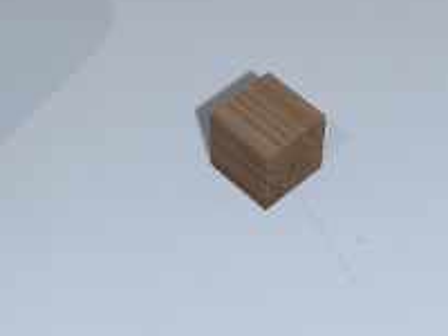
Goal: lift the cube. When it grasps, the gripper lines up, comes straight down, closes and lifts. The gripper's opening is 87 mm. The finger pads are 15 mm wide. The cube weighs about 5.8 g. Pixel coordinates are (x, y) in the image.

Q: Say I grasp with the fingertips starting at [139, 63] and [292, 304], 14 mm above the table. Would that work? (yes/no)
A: no
